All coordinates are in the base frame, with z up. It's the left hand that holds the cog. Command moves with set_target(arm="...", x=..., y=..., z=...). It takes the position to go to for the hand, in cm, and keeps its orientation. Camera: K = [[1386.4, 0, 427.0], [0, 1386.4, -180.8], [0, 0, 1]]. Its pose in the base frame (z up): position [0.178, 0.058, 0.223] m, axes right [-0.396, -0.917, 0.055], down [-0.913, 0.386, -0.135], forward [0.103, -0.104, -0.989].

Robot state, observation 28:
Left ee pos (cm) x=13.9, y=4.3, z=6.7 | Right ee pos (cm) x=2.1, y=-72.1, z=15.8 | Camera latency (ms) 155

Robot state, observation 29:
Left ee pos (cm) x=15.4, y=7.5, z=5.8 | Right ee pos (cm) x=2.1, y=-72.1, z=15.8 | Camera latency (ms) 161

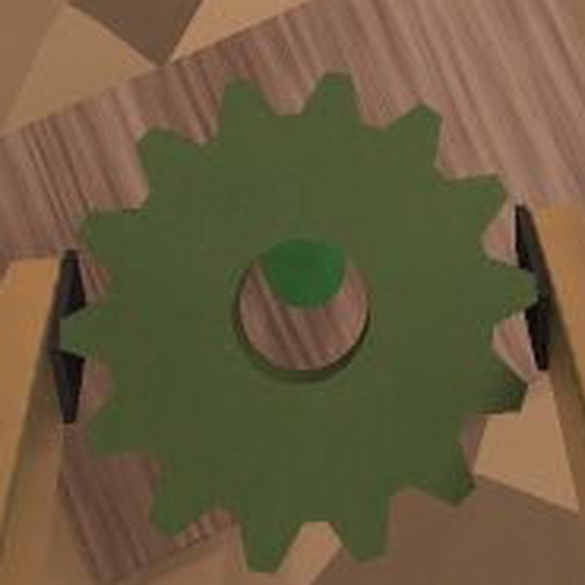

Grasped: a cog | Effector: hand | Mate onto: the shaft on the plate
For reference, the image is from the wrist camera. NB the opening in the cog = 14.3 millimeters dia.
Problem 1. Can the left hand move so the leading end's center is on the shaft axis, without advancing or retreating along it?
set_target(arm="left", x=15.3, y=7.6, z=5.8)

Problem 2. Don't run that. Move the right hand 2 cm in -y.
set_target(arm="right", x=2.1, y=-74.1, z=15.8)
